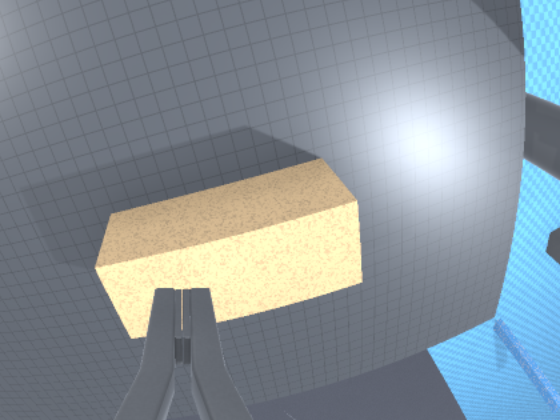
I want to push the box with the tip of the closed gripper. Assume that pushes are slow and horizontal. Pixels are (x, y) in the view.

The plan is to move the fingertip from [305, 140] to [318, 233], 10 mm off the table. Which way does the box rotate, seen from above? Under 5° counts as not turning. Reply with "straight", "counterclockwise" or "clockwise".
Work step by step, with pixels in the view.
In the view, it goes mostly down.
The center of mass is at [230, 249]. Projected to the push's height, it's at [227, 231].
The push's line passes right of the center of mass.
Pushing down, right of the center of mass, turns it clockwise.
Answer: clockwise
